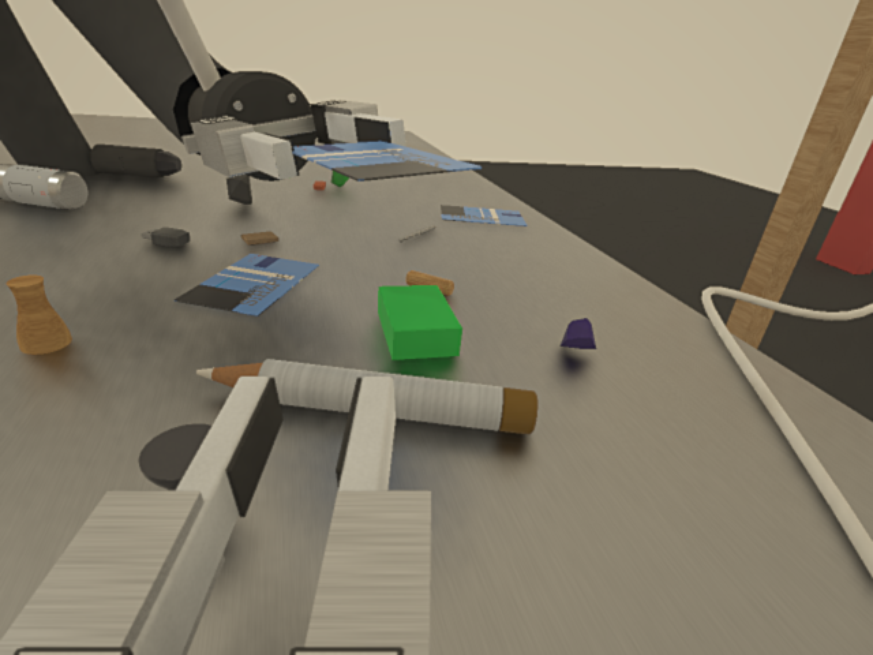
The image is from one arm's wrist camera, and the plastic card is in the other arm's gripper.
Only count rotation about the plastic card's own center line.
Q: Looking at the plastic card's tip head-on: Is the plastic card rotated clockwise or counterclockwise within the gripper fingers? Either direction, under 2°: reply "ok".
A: Clockwise
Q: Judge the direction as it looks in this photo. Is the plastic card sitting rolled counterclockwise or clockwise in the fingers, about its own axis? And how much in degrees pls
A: 6° clockwise
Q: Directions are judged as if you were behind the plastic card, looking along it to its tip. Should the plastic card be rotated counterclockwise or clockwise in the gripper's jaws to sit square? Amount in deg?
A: 6° clockwise
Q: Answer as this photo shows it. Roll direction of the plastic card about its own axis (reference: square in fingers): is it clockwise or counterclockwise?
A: Clockwise
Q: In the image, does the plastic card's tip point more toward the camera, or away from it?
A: Toward
